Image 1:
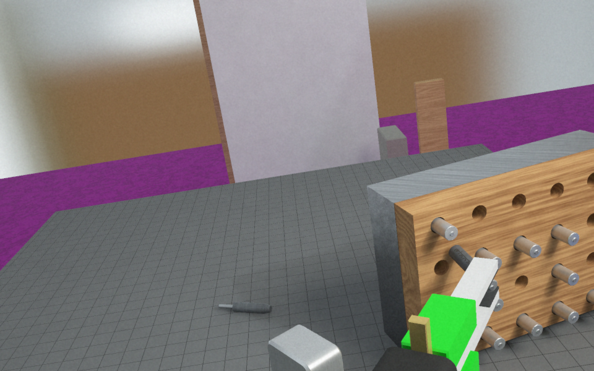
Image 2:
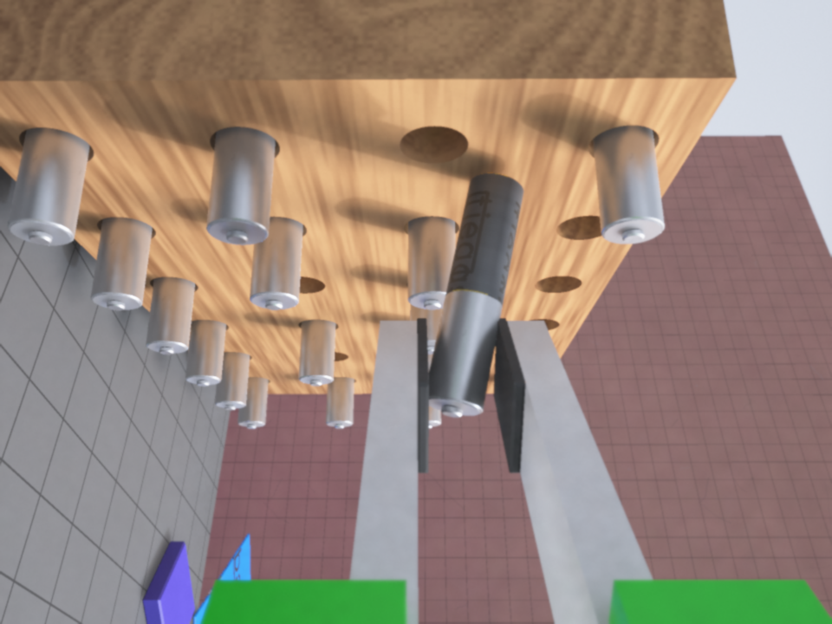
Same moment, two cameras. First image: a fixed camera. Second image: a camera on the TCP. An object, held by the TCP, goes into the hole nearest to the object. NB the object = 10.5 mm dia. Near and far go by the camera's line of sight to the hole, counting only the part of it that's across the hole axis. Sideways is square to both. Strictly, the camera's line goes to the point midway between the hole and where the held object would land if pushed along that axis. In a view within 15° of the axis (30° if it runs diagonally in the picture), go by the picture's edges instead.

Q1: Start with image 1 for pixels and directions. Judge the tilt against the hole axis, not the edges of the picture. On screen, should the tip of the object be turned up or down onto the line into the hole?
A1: down
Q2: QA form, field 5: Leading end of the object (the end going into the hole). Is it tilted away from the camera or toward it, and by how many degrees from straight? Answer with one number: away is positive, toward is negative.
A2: -9°
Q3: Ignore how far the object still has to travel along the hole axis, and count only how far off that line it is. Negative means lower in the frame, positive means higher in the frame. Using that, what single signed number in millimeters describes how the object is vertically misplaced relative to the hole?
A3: +16 mm
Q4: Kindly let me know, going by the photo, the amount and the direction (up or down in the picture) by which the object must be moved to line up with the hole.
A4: Down, 16 mm
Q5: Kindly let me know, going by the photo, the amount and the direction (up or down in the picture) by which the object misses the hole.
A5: Up, 16 mm
